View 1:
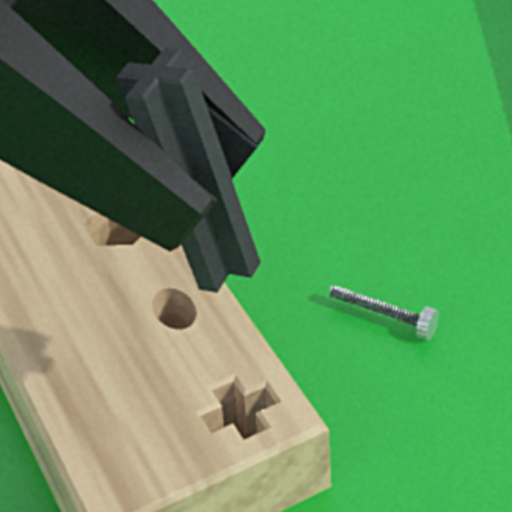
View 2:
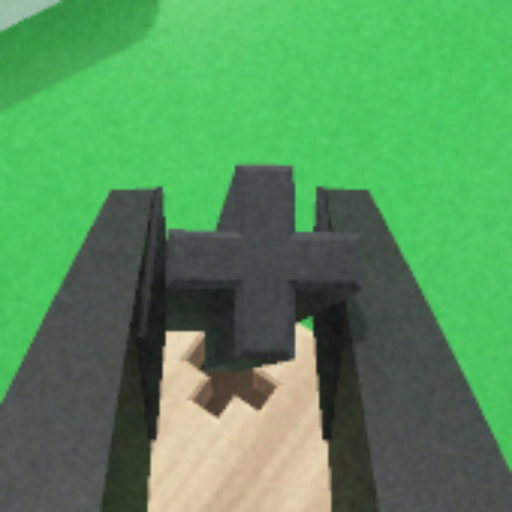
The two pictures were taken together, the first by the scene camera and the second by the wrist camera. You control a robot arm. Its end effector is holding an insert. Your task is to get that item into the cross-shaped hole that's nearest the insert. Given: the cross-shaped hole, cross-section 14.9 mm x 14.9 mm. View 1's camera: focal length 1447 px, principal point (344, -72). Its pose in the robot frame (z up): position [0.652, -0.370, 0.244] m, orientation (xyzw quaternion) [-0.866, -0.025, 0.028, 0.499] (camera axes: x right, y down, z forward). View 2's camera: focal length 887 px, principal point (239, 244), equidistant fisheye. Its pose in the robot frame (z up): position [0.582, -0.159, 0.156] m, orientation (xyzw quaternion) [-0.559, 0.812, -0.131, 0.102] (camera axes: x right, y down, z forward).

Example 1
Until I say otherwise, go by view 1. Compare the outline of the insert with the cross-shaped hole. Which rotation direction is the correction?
Clockwise
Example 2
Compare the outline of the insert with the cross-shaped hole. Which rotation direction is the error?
Counterclockwise
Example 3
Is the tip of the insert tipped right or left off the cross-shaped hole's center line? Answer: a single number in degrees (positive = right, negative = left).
12
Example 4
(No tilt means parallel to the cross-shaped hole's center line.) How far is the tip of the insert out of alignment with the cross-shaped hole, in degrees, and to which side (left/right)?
12 degrees, right
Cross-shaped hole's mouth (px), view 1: (238, 406)
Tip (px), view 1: (226, 267)
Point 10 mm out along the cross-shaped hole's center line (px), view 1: (235, 372)
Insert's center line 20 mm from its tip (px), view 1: (197, 189)
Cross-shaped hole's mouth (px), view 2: (231, 373)
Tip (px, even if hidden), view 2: (222, 315)
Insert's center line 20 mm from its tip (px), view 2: (234, 299)
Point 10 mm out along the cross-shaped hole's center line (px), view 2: (229, 360)
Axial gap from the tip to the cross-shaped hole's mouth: 38.3 mm
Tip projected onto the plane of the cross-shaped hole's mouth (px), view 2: (231, 373)
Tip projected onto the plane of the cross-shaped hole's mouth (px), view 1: (238, 406)
